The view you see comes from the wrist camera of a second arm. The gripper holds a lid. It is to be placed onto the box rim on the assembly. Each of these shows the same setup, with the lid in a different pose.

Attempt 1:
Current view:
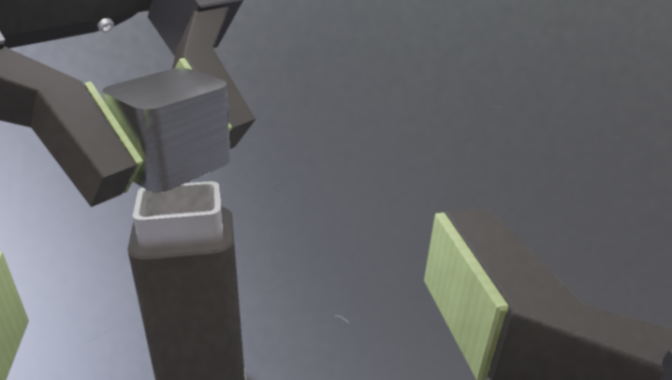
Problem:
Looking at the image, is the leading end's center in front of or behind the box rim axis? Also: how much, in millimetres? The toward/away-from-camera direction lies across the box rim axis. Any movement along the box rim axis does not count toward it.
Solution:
behind, 2 mm
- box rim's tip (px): x=177, y=199
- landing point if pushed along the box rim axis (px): x=178, y=194
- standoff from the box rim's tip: 9 mm

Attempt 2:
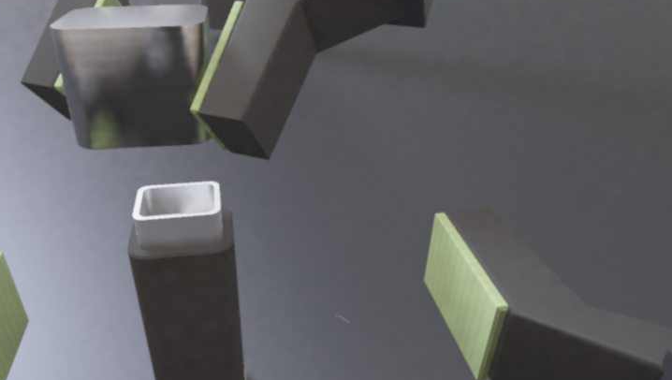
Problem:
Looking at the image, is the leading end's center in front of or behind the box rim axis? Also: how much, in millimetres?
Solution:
in front, 22 mm
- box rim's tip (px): x=177, y=199
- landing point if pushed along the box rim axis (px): x=171, y=251
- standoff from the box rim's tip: 30 mm
